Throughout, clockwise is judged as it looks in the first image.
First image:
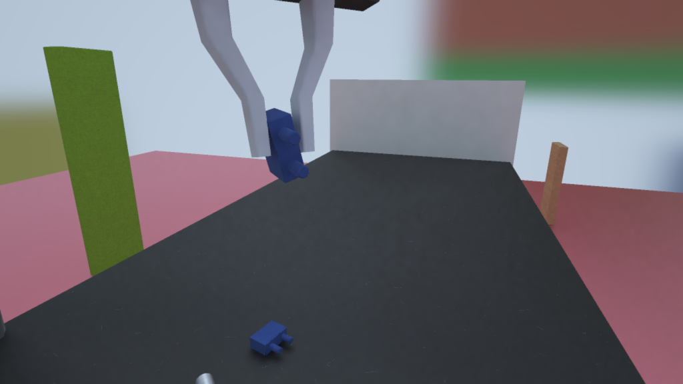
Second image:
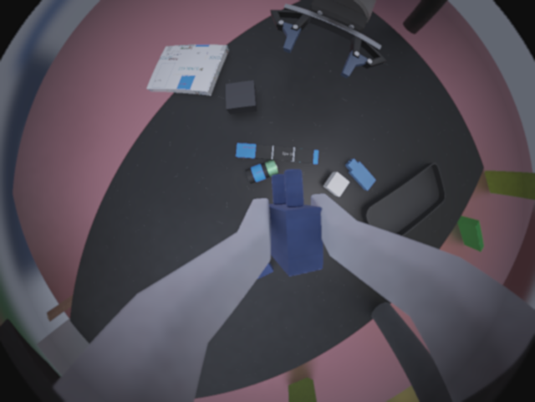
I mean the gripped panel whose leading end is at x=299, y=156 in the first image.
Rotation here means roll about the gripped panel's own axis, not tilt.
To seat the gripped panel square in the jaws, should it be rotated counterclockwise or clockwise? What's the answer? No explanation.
clockwise
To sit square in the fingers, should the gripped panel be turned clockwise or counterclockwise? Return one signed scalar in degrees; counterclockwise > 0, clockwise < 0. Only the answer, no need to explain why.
-16
